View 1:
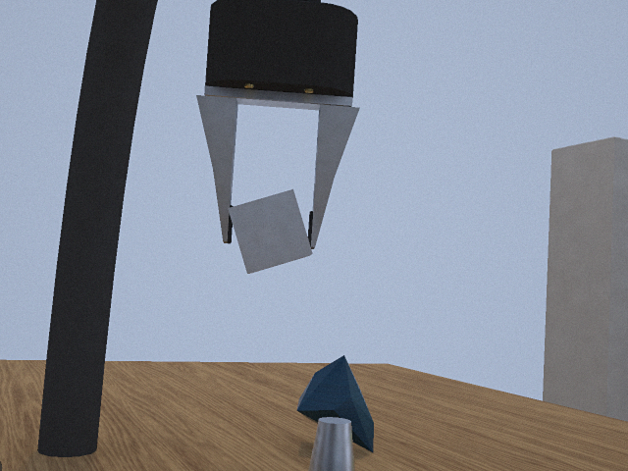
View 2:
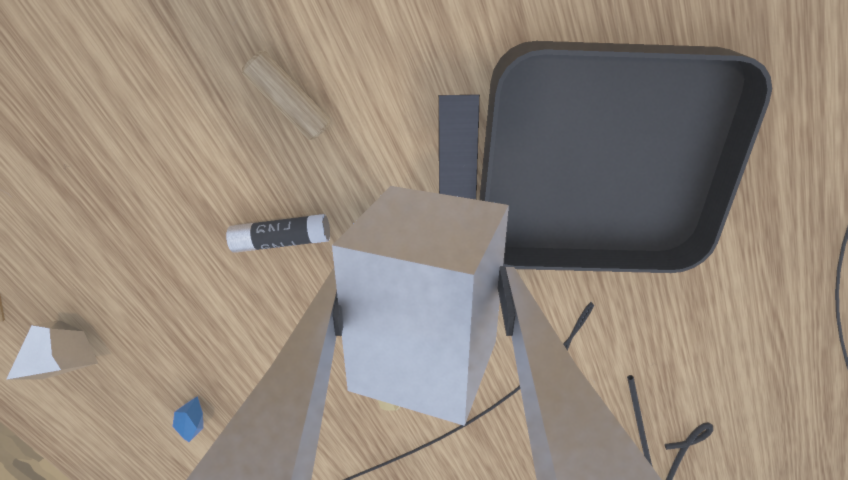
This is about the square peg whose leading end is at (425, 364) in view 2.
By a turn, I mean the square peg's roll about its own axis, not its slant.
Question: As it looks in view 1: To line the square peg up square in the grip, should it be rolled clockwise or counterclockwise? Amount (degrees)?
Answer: Clockwise, 20°

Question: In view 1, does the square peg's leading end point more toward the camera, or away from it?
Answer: Toward
